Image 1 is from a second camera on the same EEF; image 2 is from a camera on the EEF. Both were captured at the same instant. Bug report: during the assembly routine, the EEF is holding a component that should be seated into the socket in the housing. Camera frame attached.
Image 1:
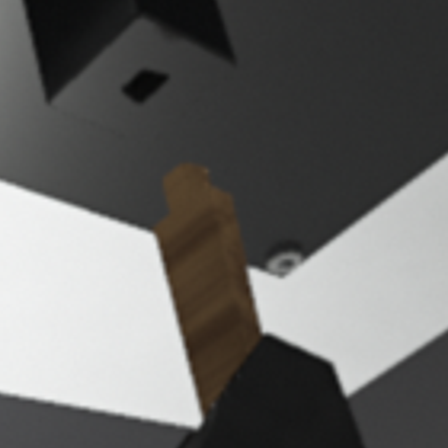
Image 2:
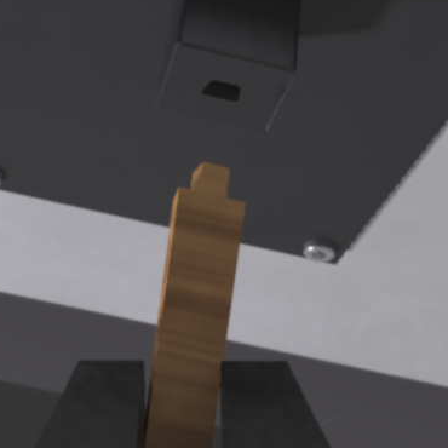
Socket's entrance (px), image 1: (143, 85)
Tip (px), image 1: (182, 175)
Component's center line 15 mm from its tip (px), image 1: (212, 296)
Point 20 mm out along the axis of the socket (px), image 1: (186, 239)
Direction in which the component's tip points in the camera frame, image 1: [-0.29, -0.86, 0.41]
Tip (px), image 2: (213, 171)
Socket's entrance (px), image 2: (223, 91)
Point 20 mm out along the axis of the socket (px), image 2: (206, 221)
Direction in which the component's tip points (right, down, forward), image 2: [0.14, -0.80, 0.58]
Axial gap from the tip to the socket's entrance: 11.5 mm
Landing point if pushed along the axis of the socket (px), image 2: (222, 99)
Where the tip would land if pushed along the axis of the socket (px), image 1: (158, 89)
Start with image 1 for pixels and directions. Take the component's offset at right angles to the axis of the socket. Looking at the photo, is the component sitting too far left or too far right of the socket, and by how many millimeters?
Too far right, 1.3 mm
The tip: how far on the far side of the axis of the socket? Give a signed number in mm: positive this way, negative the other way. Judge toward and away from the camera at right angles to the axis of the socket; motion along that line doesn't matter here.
1.0
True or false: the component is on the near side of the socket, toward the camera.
False
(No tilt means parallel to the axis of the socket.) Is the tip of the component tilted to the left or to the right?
The tip is tilted to the right.
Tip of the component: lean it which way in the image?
Left
